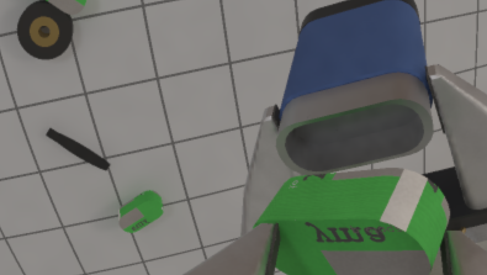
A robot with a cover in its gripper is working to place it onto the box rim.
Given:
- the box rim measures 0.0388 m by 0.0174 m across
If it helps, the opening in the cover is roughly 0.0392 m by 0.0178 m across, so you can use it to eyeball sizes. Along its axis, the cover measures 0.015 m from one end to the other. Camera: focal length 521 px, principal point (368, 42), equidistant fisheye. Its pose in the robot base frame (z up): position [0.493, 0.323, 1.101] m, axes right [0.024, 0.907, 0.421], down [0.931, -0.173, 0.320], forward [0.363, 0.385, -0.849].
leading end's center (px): (360, 205)
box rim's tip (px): (353, 139)
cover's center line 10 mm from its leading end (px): (343, 237)
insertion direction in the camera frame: [0.01, -0.48, 0.88]
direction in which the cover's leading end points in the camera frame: [0.35, -0.47, 0.81]
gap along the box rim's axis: 16.2 mm
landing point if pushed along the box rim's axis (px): (361, 157)
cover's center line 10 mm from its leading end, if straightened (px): (359, 239)

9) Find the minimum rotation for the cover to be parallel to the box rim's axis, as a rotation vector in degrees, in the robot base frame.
[-20, -2, 2]

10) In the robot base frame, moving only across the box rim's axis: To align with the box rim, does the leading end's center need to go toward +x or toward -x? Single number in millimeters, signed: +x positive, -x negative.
-5.7

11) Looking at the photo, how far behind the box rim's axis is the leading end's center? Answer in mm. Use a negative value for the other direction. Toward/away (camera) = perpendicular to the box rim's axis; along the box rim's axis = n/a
5.7

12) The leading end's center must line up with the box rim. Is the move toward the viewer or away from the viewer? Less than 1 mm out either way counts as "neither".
toward

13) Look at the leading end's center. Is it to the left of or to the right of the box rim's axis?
right

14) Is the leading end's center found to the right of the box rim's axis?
yes

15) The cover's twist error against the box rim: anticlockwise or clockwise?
The twist error is anticlockwise.

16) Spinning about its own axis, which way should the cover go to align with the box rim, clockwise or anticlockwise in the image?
It should go clockwise.

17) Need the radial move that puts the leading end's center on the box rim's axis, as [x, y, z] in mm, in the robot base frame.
[-5.7, -2.0, -0.1]

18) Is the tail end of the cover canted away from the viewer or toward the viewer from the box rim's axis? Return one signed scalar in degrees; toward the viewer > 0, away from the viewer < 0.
-2

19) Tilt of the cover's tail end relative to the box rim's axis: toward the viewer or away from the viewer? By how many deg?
away, 2 degrees

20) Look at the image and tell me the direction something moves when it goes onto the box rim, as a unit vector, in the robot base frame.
[-0.12, 0.43, -0.89]

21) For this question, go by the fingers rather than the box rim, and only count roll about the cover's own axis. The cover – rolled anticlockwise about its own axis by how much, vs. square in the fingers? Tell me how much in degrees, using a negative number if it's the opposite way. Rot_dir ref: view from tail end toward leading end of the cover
27
